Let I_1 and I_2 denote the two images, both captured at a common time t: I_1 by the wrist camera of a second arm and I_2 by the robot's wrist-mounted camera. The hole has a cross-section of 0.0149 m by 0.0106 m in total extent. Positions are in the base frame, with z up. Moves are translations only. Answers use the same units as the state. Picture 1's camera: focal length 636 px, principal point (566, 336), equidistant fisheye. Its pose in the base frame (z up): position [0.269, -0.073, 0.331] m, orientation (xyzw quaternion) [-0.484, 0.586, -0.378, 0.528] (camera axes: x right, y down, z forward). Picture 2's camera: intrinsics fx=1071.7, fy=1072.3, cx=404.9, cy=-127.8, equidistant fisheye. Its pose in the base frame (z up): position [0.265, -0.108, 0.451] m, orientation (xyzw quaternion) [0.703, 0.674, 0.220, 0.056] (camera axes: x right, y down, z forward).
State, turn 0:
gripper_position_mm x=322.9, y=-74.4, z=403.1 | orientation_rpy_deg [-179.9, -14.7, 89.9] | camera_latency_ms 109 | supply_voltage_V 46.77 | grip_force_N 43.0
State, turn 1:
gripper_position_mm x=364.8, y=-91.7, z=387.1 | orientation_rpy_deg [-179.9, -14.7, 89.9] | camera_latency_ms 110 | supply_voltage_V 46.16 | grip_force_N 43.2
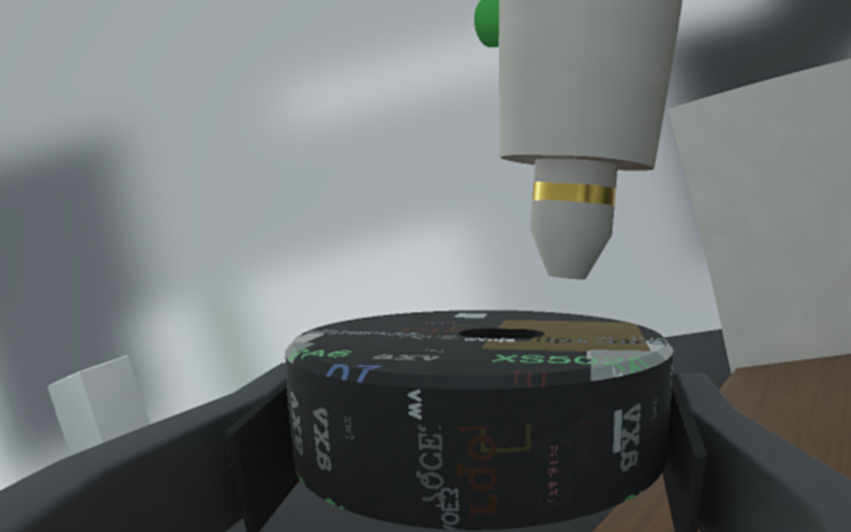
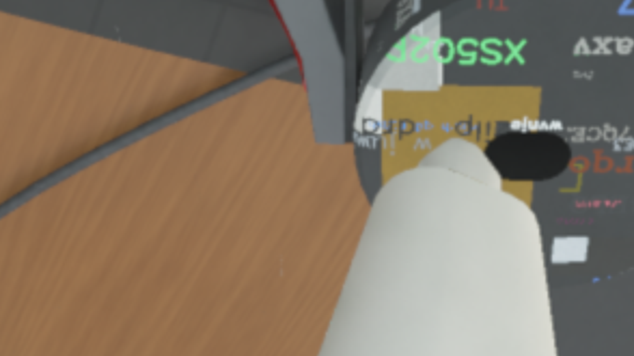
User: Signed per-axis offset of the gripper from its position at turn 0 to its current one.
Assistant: x=41.9, y=-17.3, z=-16.0
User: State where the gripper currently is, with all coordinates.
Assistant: x=364.8, y=-91.7, z=387.1
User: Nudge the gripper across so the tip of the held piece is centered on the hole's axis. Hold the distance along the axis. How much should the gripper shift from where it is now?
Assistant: x=9.1, y=10.8, z=3.0
